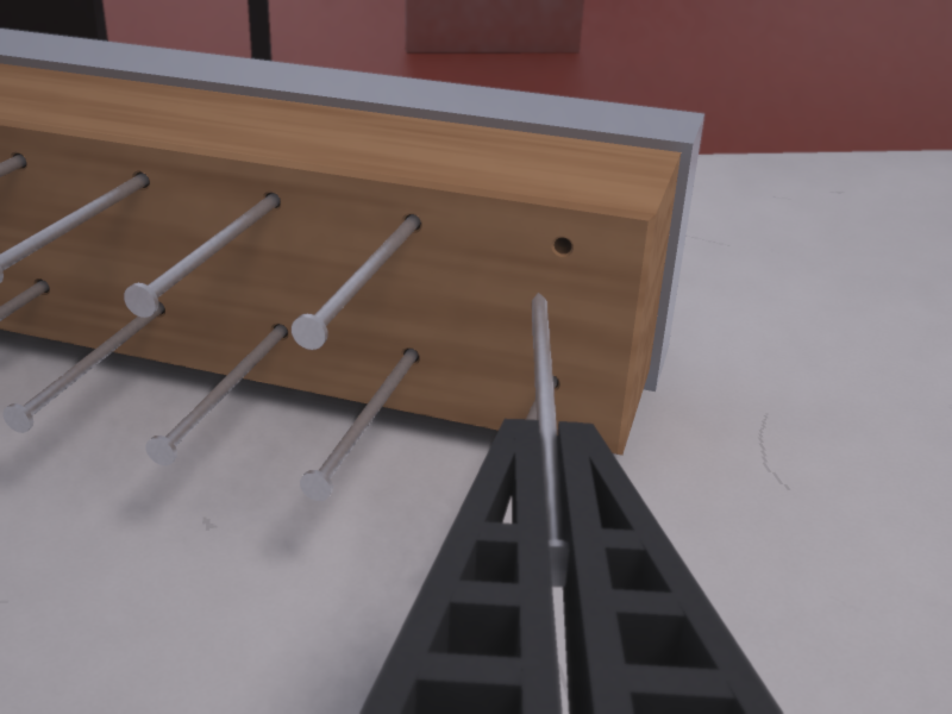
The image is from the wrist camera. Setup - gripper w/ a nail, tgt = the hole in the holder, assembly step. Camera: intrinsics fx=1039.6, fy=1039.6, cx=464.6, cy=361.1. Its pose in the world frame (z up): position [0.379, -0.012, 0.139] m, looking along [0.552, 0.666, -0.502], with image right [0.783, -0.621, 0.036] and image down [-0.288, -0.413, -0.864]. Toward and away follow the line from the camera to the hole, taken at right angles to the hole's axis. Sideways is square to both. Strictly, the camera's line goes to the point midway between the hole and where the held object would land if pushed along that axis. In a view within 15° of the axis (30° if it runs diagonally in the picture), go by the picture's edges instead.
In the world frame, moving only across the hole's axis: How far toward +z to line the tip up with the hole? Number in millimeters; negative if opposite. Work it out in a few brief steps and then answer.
Move to the right ≈ -0.5 mm, along [0.52, -0.76, -0.38]
Move further from the camera ≈ 0.0 mm, along [-0.22, 0.32, -0.92]
z: -0.5 × -0.38 + 0.0 × -0.92 = 0.2 mm
Final answer: 0.2

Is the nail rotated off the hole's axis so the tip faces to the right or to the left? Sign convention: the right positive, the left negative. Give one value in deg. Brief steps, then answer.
Tip at (538, 293)
50 mm back along its center line: (549, 466)
If it were straight, that would be at (440, 465)
The difference has a component of 93.8 px to the right
At about 8.37 px/mm, that's 93.8 / 8.37 = 11.2 mm
Its rear end leans asin(11.2 / 50) = 13° that way, so its tip points to the left
Final answer: -13

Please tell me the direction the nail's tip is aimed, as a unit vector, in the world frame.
[0.65, 0.76, -0.04]

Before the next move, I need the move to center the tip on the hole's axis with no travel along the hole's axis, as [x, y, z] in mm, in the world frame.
[-0.2, 0.3, 0.2]

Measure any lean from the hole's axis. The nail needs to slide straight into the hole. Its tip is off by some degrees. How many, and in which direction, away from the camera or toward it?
8 degrees, away from the camera.

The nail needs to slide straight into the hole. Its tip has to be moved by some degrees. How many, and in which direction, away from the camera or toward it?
8 degrees, toward the camera.
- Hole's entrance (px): (562, 246)
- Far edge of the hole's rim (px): (558, 253)
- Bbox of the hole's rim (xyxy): [553, 238, 571, 255]
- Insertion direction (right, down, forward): [0.30, -0.47, 0.83]
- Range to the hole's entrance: 18.5 cm
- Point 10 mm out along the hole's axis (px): (549, 269)
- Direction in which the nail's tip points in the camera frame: [0.04, -0.47, 0.88]
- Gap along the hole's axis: 19.4 mm
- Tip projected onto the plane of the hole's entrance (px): (564, 248)
